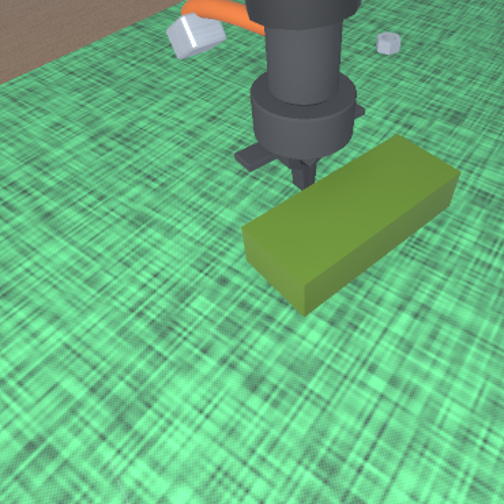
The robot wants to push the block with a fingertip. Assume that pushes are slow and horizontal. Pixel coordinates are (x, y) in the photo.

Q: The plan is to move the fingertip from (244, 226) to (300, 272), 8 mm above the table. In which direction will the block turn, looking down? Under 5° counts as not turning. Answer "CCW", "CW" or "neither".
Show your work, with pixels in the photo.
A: In the photo, it goes mostly right.
The center of mass is at (355, 215). Projected to the push's height, it's at (354, 224).
The push's line passes below the center of mass.
Pushing right, below the center of mass, turns it counterclockwise.
Answer: CCW
